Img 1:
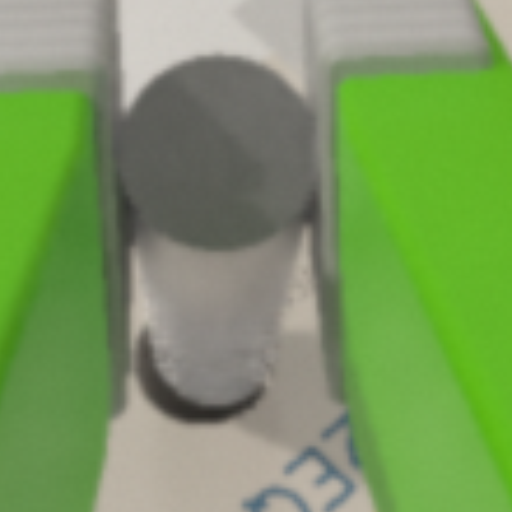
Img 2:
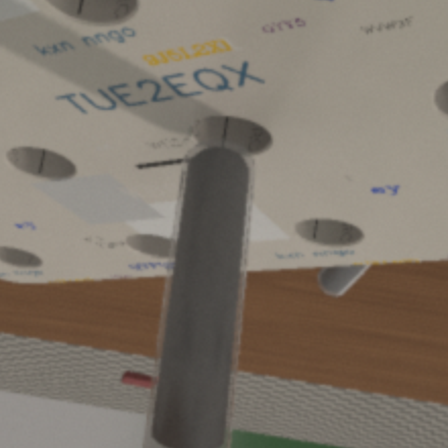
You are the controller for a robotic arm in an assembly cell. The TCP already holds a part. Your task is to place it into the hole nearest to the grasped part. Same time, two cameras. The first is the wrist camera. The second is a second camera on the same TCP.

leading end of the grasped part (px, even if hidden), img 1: [215, 344]
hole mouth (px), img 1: [203, 359]
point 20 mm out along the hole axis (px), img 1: [198, 257]
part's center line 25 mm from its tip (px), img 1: [216, 300]
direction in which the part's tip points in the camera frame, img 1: [-0.03, 0.24, 0.97]
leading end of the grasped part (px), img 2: [219, 162]
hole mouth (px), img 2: [230, 137]
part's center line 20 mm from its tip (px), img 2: [205, 279]
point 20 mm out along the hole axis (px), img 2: [209, 269]
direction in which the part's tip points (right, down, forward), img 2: [0.13, -0.85, 0.50]
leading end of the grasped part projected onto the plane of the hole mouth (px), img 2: [224, 133]
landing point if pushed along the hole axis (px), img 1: [216, 365]
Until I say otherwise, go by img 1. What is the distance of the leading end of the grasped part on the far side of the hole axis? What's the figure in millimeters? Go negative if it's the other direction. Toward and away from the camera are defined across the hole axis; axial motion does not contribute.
-1
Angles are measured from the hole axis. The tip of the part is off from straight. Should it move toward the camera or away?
toward
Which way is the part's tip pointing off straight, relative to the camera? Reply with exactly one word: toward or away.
away
